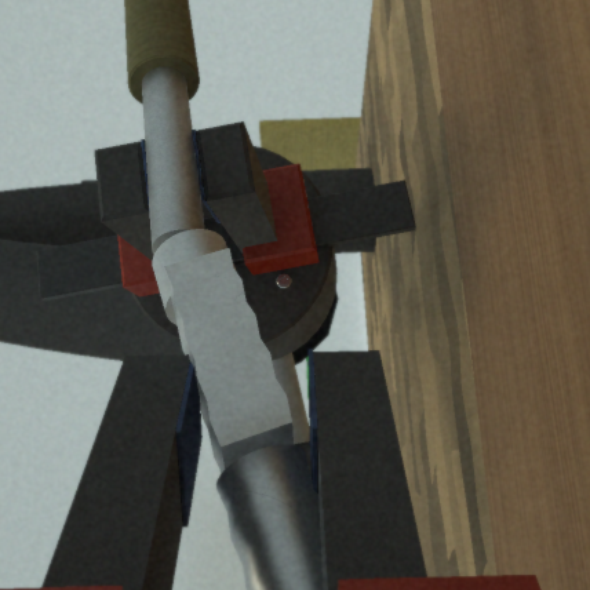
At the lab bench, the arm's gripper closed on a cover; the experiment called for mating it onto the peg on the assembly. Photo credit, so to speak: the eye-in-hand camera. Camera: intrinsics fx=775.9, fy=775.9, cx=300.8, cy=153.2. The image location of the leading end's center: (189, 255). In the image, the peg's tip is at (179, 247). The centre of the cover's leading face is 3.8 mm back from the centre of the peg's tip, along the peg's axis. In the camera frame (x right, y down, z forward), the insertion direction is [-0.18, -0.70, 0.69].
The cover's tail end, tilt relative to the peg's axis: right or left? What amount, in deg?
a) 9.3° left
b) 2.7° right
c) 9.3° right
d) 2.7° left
c
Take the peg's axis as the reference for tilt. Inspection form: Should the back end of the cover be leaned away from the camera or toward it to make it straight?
The back end should be leaned 4.0° away from the camera.
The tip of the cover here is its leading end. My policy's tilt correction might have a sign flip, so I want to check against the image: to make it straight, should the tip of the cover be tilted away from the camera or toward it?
The tip should be tilted toward the camera.
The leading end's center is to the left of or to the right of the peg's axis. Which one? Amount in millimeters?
1.9 mm right
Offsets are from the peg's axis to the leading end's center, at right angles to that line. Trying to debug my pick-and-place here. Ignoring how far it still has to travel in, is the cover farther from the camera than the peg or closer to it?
Closer
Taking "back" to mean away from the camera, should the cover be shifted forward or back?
back
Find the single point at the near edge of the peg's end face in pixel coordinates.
(177, 229)
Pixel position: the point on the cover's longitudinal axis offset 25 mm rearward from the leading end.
(221, 350)
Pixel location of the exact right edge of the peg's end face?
(206, 244)
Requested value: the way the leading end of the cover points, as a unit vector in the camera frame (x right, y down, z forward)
[-0.34, -0.63, 0.70]
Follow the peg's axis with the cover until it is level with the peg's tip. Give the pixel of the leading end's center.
(188, 241)
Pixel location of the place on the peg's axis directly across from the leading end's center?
(180, 261)
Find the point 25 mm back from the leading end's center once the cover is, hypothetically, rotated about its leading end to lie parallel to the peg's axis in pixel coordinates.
(200, 360)
